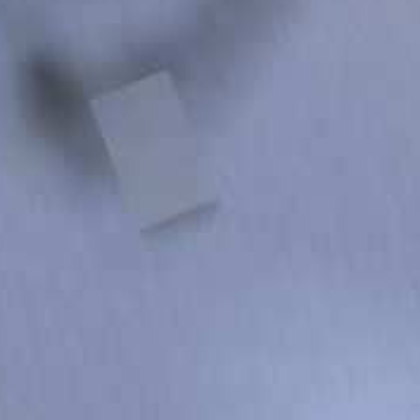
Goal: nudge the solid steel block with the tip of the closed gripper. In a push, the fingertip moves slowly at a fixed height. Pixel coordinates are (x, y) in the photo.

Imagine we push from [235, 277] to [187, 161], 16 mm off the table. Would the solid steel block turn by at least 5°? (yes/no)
yes
